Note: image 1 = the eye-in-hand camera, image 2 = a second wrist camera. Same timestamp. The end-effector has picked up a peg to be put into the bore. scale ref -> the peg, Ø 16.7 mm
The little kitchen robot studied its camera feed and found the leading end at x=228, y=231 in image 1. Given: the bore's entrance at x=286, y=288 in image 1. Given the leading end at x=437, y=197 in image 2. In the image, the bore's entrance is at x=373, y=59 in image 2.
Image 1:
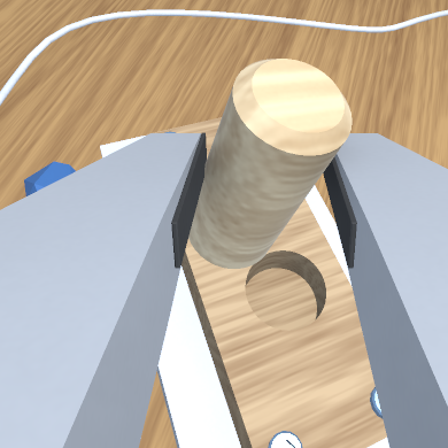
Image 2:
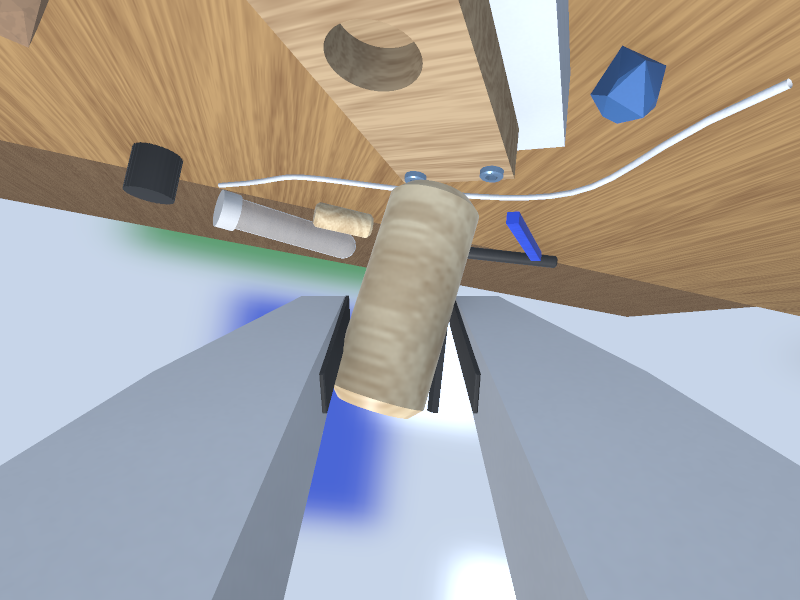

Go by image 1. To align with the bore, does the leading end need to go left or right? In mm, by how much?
right, 15.0 mm
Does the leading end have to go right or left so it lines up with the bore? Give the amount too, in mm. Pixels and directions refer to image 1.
right, 15.0 mm
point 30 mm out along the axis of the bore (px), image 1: x=312, y=226
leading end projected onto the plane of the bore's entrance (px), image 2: x=452, y=69
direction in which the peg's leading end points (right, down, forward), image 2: [0.29, -0.95, 0.14]
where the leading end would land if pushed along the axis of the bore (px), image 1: x=220, y=284
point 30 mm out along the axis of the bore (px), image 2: x=350, y=207
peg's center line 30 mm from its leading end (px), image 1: x=277, y=136
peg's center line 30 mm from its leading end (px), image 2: x=389, y=354
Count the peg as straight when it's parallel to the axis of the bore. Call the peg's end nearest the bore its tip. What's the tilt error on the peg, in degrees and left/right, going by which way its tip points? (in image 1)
9° left
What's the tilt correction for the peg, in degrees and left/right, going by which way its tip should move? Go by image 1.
9° right
